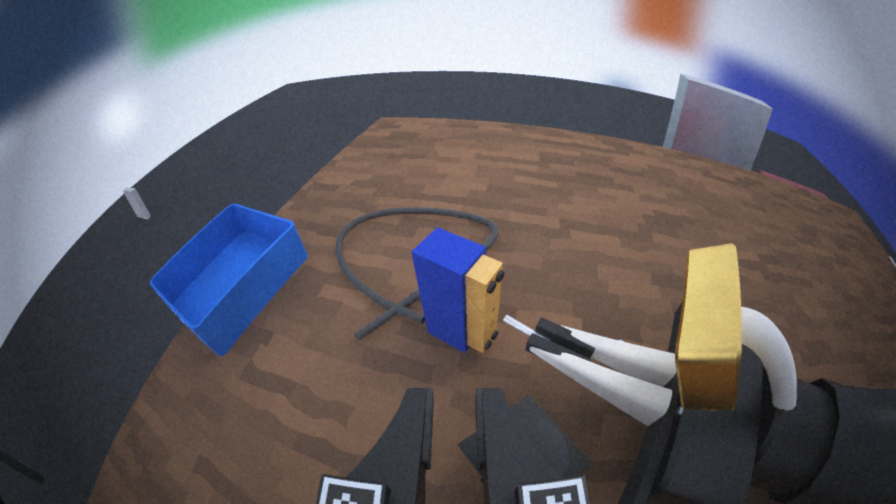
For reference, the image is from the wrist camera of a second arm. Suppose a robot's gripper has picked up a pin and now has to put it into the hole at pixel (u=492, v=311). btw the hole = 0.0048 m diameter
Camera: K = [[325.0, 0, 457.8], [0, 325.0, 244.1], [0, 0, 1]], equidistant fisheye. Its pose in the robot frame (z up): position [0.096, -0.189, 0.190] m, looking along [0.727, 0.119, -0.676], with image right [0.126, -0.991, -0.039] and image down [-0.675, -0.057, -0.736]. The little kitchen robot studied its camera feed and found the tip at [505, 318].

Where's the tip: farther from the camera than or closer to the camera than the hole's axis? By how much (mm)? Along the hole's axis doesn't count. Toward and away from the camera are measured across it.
6 mm farther
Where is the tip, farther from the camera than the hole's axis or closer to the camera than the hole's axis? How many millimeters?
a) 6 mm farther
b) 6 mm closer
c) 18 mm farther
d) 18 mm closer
a
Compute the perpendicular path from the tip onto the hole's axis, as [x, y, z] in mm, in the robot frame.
[-2.5, 1.2, 5.4]
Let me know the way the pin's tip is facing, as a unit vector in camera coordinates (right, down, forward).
[-0.78, -0.41, 0.48]
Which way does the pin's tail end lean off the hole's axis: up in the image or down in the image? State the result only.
down
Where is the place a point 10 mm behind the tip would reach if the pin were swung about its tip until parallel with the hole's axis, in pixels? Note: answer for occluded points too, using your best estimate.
[521, 325]
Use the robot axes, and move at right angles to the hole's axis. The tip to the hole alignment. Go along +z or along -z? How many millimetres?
5 mm +z
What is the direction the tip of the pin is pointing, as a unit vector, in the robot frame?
[0.53, 0.85, 0.00]
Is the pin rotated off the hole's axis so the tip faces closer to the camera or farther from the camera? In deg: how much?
Can't tell exactly from this view: probably between 17° closer and 13° farther. A closer look or another angle would help.
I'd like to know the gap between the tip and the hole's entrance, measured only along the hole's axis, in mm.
7
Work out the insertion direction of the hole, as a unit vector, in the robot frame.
[0.44, 0.90, 0.00]
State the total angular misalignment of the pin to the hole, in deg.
6
